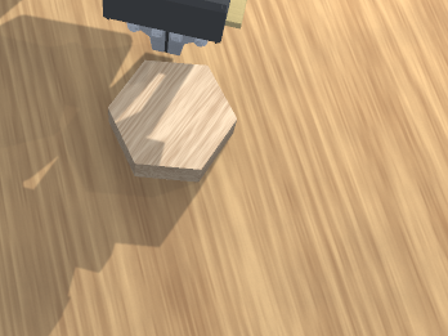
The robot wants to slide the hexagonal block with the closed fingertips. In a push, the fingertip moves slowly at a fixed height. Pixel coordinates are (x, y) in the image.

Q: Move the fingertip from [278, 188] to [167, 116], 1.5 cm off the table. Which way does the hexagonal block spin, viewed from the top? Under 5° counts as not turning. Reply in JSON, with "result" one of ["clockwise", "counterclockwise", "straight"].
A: {"result": "straight"}
